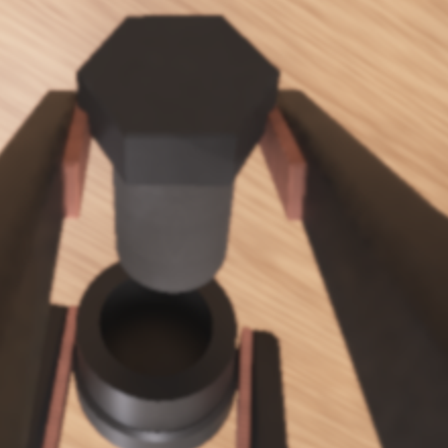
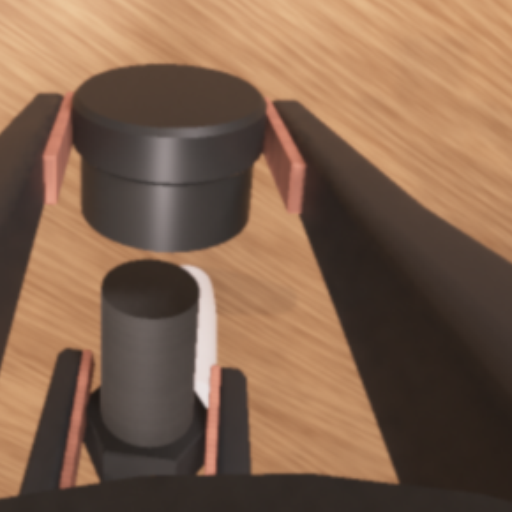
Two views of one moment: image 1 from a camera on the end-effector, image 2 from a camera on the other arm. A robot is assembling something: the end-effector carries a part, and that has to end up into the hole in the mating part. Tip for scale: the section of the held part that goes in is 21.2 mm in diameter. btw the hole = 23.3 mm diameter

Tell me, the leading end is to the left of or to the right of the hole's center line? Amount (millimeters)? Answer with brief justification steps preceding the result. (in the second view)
Leading end at (150, 287), hole at (164, 205)
Gap along the axis ≈ 22.4 mm
Pushed straight in, it lands at (153, 194)
Its miss has a component of 11.8 px left
Scale that way ≈ 5.0 px/mm
Offset = 11.8 / 5.0 = 2.4 mm
Final answer: 2.4 mm left
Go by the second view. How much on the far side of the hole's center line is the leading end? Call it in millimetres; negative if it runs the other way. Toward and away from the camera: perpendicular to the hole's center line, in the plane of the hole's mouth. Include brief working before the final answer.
The second view: leading end at (150, 287), hole at (164, 205)
The first view: leading end at (170, 242), hole at (155, 322)
Let g be the gap along the axis, d the offset away from the second view's camera, and s the offset to the right in the second view
s ≈ -2.4 mm
In the second view it looks 17.4 mm out along the axis: 0.87 g - 0.49 d = 17.4
In the first view it looks 14.5 mm out along the axis: 0.49 g + 0.87 d + 0.05 s = 14.5
Solving: g = 22.4 mm, d = 4.2 mm
Final answer: 4.2
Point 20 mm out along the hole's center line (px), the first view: (156, 267)
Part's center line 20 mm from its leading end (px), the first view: (173, 175)
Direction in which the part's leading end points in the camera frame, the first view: [0.05, 0.73, 0.68]
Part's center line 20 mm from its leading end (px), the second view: (148, 362)
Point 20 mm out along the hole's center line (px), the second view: (161, 290)
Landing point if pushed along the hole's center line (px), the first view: (168, 305)
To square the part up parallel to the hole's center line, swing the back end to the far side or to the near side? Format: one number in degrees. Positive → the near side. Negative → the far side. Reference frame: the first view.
0
